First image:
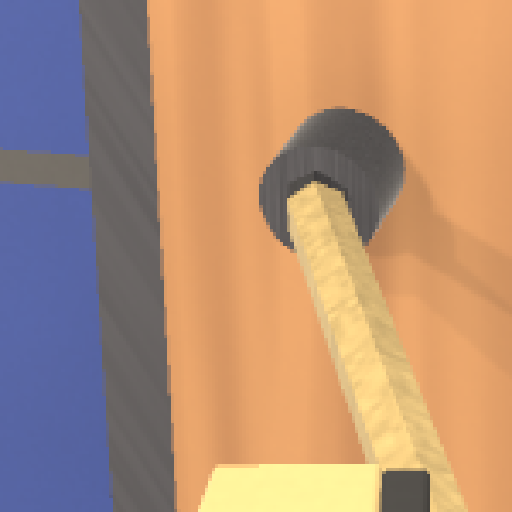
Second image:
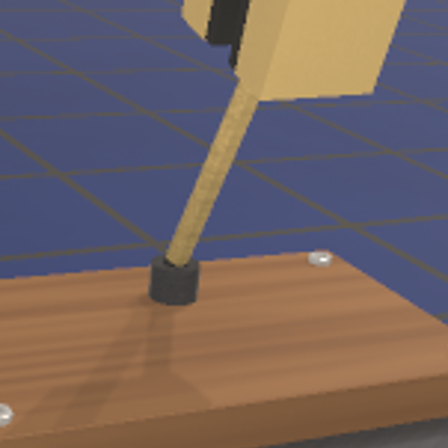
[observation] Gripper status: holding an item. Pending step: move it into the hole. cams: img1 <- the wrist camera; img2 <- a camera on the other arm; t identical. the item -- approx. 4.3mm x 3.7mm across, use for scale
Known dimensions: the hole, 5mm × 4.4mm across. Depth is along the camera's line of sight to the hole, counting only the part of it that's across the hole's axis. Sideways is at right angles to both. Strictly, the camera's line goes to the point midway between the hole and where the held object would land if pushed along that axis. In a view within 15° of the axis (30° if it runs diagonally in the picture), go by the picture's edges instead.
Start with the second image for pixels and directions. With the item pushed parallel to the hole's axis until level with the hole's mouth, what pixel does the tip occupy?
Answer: [176, 262]

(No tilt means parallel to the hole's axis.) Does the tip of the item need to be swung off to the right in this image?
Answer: Yes.

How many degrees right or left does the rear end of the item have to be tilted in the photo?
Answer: 12° left.

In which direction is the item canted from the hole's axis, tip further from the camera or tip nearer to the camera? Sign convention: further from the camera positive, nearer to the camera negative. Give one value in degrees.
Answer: 26

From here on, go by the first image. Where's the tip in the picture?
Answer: [314, 208]

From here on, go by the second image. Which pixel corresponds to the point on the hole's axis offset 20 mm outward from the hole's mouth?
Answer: [187, 150]

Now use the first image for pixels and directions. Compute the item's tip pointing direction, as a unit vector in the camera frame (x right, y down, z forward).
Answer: [-0.25, -0.27, 0.93]

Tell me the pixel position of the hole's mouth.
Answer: [318, 203]

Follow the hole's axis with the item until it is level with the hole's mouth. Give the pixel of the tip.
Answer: [318, 202]

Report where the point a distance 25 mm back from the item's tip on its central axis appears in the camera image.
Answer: [387, 408]

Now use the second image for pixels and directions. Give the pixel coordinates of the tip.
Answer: [177, 257]

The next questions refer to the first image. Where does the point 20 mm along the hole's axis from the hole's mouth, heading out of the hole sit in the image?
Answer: [211, 354]

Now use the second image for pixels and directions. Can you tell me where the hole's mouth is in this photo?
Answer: [176, 262]

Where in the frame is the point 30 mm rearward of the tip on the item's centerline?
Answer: [231, 130]

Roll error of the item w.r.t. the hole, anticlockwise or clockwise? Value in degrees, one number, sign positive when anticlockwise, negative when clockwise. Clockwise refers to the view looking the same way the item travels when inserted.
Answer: -1

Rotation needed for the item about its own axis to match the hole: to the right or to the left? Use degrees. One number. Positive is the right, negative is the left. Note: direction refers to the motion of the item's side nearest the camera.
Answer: 1
